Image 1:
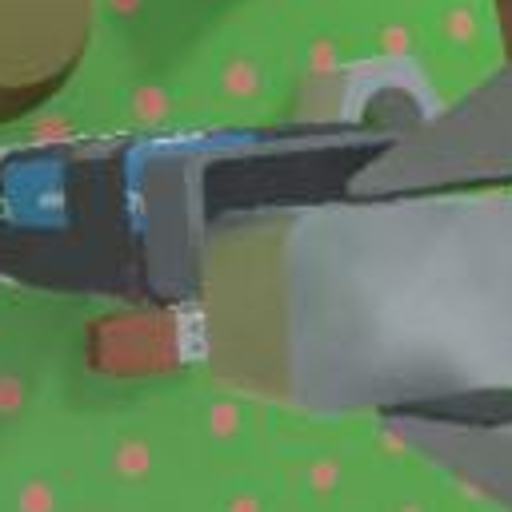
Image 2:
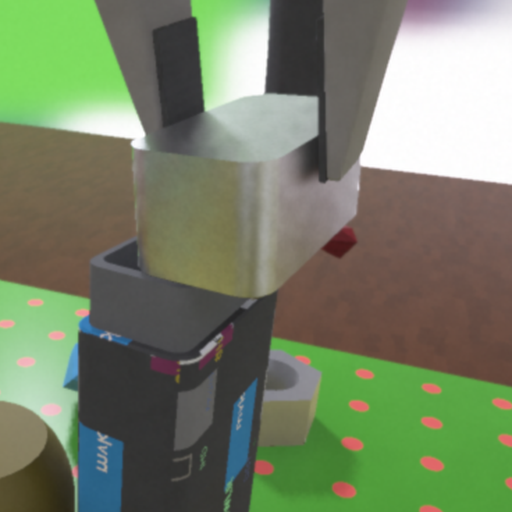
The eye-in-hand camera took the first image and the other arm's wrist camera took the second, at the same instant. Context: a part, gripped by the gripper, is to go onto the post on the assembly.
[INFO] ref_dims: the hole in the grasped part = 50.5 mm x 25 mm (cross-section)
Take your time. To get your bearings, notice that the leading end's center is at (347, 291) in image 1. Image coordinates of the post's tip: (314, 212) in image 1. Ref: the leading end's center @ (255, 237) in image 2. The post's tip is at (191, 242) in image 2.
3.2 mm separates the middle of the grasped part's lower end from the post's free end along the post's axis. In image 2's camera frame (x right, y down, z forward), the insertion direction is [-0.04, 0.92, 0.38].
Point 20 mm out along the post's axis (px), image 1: (397, 216)
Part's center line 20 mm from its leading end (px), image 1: (422, 297)
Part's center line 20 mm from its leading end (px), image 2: (257, 145)
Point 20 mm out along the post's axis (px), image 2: (198, 152)
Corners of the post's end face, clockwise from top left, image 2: (82, 262), (193, 207), (280, 225), (188, 290)
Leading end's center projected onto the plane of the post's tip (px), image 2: (253, 250)
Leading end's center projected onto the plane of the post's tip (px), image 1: (335, 290)
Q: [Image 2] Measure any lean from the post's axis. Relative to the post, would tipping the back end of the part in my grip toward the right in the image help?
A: Yes
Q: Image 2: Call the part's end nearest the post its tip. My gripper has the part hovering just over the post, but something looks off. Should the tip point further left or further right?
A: Further left.
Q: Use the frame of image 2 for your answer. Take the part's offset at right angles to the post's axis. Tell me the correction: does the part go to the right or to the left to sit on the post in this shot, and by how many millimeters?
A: To the left, 14 millimeters
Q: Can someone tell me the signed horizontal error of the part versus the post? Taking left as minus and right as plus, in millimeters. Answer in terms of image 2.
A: +14 mm
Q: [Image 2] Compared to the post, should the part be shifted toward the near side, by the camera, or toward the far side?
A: Toward the far side, 2 mm.
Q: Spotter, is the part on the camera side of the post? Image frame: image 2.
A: Yes
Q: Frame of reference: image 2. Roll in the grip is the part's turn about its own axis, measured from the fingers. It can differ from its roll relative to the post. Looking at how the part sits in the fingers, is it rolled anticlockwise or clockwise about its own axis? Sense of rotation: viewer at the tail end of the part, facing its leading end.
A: Clockwise
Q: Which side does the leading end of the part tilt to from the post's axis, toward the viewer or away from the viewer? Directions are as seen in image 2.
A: Away
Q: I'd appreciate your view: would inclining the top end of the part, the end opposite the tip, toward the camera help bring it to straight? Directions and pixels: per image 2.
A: No
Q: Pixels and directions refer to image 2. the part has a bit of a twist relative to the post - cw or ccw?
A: cw
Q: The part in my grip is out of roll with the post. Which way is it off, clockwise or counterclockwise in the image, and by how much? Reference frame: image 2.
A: Clockwise, by 4°.
